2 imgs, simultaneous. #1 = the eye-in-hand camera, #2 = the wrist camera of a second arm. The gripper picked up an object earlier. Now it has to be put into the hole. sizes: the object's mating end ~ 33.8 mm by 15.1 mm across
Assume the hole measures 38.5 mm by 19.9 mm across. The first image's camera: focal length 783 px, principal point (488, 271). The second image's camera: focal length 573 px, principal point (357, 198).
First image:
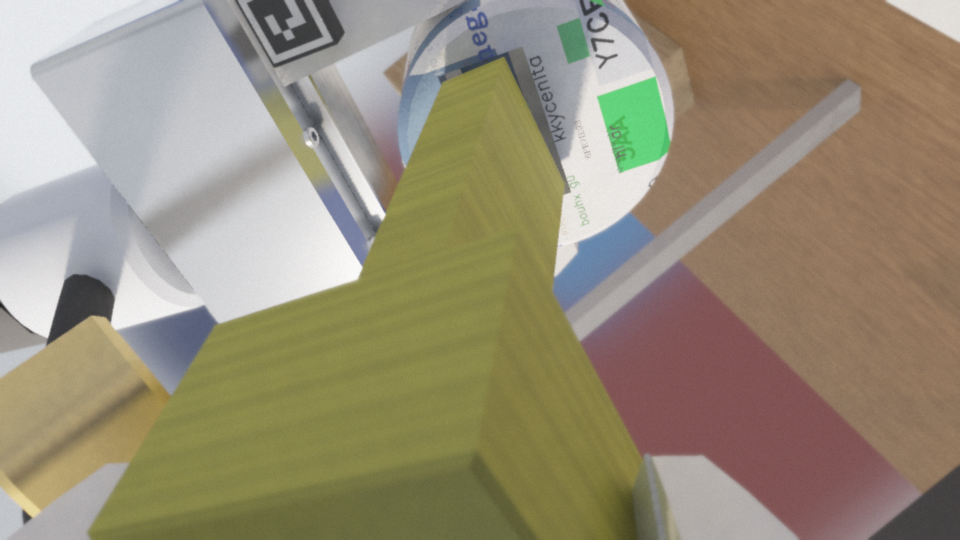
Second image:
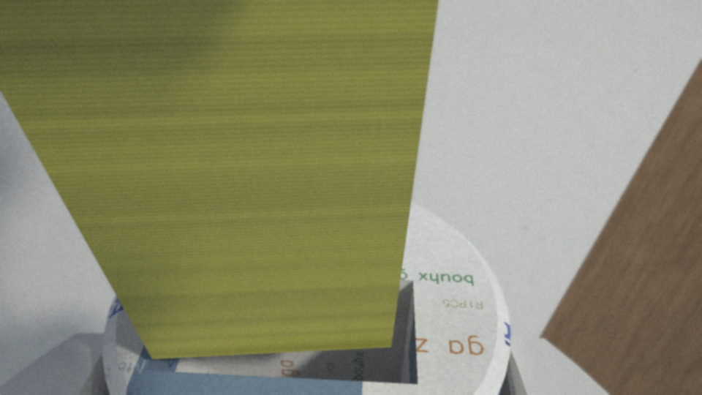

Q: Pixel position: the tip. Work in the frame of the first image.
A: (505, 134)

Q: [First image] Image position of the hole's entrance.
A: (507, 137)

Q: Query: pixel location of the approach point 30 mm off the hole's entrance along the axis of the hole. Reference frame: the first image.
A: (515, 199)

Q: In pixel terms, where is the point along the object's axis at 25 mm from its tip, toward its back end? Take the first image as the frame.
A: (491, 192)

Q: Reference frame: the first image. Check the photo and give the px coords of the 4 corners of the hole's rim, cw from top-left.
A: (437, 76), (522, 46), (571, 192), (494, 217)

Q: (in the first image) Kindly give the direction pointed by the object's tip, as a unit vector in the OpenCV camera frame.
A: [0.14, -0.61, 0.78]

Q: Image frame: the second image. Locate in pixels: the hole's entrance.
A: (290, 321)

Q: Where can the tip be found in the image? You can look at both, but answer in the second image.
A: (274, 306)

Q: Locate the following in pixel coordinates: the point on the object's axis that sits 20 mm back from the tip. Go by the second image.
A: (260, 223)

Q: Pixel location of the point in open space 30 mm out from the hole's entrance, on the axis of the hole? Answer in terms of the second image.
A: (279, 162)

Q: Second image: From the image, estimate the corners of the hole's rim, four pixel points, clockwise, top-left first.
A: (184, 269), (413, 280), (418, 384), (145, 370)

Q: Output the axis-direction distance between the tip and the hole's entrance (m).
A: 0.0033 m

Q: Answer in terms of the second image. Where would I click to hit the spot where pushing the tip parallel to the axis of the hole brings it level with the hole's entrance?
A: (276, 320)

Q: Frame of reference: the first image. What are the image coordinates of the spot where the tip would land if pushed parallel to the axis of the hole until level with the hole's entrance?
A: (504, 128)

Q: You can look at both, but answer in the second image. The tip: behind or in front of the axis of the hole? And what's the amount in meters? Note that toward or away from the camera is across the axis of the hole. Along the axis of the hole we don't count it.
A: behind, 0.0005 m

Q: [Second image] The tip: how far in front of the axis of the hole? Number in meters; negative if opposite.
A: -0.0005

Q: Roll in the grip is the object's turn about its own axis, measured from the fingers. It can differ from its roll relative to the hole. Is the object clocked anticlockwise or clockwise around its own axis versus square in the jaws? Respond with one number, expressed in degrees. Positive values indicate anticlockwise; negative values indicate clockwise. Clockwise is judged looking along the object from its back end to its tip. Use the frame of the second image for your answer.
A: 27

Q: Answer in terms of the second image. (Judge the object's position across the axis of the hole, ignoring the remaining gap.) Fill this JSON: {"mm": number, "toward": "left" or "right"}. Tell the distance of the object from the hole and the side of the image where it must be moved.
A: {"mm": 2.2, "toward": "right"}

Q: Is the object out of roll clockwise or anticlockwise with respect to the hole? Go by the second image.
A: anticlockwise

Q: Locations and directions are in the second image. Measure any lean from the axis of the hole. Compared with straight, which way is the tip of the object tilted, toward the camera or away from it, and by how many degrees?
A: Away from the camera, 10°

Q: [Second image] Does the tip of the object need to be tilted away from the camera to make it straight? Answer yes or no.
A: no
